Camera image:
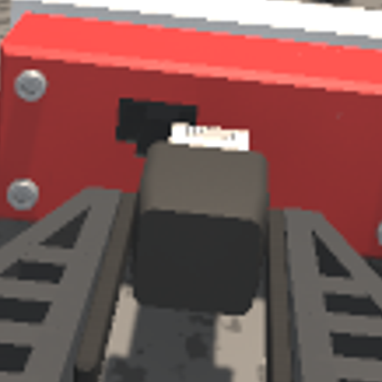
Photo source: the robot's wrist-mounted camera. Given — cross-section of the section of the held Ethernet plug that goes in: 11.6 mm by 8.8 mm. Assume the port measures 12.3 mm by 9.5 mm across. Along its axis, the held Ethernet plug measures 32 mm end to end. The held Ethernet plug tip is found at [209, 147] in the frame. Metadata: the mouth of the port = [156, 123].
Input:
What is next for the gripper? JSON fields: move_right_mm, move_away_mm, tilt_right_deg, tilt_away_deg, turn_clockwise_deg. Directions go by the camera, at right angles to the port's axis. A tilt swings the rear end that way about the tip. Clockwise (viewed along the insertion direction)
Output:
{"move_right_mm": -8.6, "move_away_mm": -1.5, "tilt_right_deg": 0, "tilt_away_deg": 0, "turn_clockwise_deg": 0}
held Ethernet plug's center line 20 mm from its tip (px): [201, 212]
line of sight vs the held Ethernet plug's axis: 25.0 degrees
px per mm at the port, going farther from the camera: 6.1
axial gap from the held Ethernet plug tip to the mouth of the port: 0.19 cm
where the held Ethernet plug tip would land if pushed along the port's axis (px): [209, 141]
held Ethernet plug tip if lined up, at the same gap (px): [155, 129]
